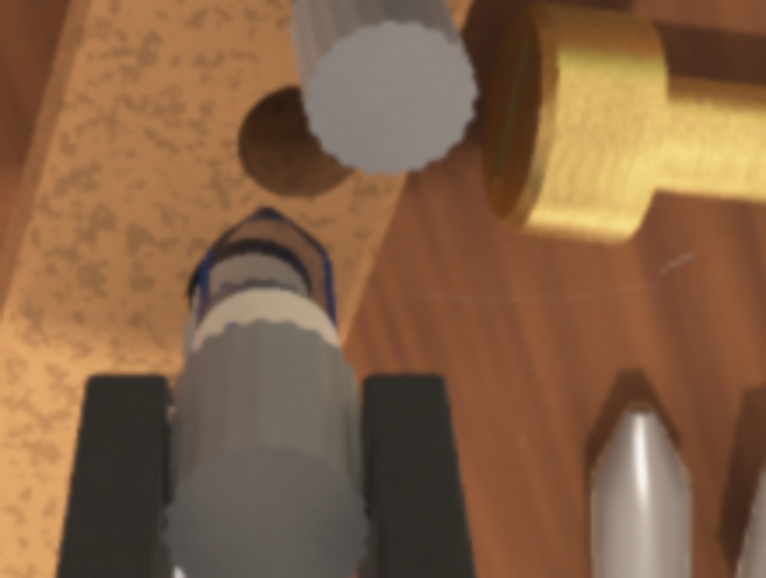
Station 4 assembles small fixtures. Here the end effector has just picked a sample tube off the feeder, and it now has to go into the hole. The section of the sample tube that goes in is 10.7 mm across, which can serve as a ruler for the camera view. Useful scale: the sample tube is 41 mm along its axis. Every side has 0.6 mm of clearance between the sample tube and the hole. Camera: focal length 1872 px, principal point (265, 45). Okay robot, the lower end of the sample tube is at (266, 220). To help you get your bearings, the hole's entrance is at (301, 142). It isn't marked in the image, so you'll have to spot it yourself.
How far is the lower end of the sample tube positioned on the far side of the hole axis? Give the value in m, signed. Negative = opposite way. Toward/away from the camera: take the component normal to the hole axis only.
-0.0013
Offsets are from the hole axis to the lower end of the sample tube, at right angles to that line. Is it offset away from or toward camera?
Toward
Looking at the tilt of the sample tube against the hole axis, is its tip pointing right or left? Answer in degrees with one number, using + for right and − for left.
4
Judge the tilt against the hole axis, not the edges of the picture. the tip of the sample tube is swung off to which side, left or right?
right
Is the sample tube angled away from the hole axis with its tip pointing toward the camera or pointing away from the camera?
away
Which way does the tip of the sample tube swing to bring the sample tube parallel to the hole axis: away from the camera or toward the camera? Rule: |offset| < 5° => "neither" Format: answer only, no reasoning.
neither
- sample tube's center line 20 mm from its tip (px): (266, 351)
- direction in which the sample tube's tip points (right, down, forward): [0.00, -0.40, 0.92]
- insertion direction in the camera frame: [-0.07, -0.42, 0.90]
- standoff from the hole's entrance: 0.0149 m
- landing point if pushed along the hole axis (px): (254, 137)
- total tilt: 4°
